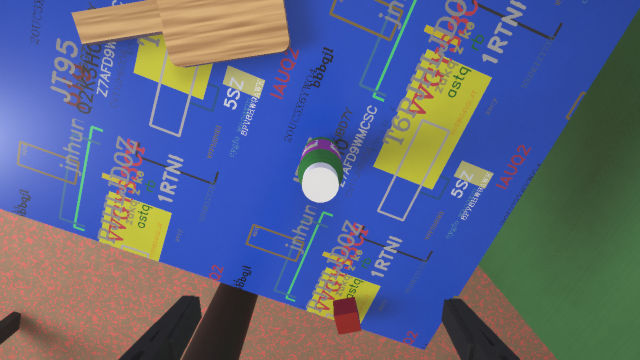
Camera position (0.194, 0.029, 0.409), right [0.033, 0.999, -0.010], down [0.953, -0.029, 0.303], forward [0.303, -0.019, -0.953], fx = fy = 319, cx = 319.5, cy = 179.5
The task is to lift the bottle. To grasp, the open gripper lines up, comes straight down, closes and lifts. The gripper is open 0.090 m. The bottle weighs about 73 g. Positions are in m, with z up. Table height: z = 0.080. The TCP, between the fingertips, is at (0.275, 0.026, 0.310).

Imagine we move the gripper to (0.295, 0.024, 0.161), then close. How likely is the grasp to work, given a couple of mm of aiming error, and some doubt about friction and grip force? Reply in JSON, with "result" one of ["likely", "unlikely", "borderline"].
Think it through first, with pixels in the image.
Open fingertips: (267, 205) and (374, 206)
Their height above the table: 0.081 m
Way in: clear.
Between the pads: nothing. They close 0.005 m to the side of it.
Answer: {"result": "unlikely"}

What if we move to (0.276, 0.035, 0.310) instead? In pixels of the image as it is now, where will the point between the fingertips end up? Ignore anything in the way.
(345, 309)

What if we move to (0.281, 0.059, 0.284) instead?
(393, 277)

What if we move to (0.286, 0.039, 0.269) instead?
(348, 269)

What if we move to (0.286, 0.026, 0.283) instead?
(322, 287)

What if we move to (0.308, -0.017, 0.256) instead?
(248, 292)

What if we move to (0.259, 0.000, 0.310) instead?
(247, 272)

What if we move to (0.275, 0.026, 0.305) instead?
(321, 298)

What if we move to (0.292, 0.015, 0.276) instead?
(300, 290)
